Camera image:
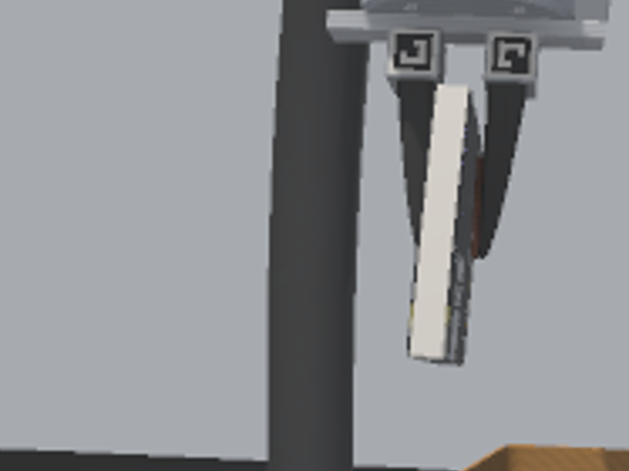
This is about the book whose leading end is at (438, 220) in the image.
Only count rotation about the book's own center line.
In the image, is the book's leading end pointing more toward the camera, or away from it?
Toward

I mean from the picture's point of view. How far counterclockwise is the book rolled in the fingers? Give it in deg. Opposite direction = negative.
-2.5
